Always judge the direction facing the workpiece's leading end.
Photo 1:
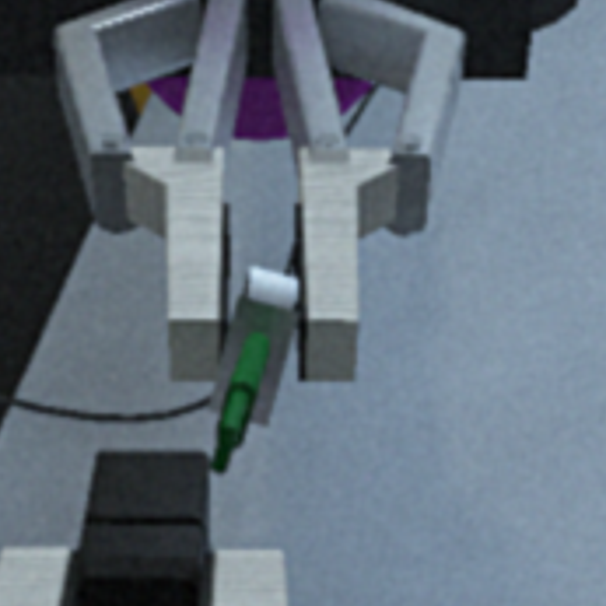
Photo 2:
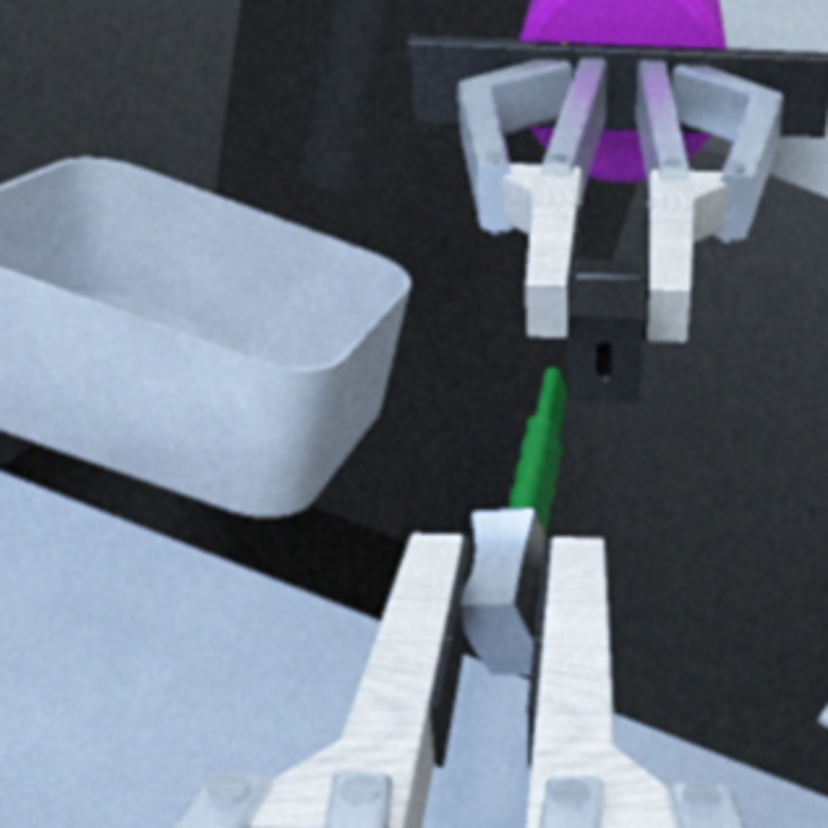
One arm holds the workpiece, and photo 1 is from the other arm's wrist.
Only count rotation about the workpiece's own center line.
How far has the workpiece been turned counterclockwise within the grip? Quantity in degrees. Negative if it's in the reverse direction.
-14
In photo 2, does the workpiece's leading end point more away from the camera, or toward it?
Away
